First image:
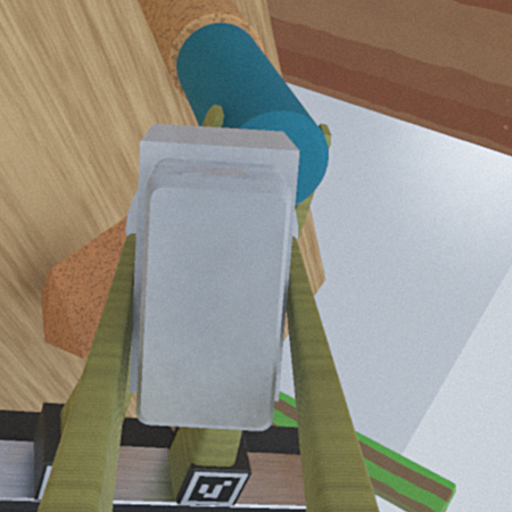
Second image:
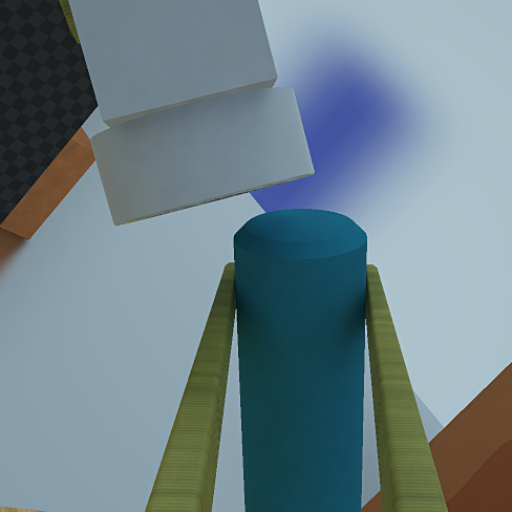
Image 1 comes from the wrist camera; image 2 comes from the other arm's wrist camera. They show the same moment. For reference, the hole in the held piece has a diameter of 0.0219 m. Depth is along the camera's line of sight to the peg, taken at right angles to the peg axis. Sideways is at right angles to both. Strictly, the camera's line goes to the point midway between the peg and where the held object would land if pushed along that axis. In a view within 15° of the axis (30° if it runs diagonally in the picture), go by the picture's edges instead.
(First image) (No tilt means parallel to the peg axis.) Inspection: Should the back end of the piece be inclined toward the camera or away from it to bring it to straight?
The back end should be inclined 20° away from the camera.
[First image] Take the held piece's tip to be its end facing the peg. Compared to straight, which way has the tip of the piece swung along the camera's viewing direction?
Away from the camera
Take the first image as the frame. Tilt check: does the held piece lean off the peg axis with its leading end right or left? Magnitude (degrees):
2° right
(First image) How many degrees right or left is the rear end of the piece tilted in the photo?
2° left.
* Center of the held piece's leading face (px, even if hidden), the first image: (212, 220)
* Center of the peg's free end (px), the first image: (278, 167)
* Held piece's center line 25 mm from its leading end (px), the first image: (211, 250)
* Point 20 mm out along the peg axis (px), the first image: (306, 215)
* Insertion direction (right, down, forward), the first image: [-0.18, -0.50, 0.85]
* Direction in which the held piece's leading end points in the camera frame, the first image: [0.00, -0.22, 0.97]
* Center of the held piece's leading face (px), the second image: (215, 200)
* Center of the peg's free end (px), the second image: (300, 224)
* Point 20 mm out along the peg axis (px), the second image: (298, 96)
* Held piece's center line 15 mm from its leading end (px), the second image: (188, 97)
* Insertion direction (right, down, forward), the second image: [0.01, 0.93, 0.37]
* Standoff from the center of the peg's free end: 6.9 mm
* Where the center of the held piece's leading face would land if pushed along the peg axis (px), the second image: (218, 245)
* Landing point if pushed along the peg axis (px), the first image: (205, 203)
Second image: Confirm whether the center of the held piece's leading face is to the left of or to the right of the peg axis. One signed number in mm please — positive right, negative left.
-12.6
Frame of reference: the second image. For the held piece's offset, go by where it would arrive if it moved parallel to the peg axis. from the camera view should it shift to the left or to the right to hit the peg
to the right
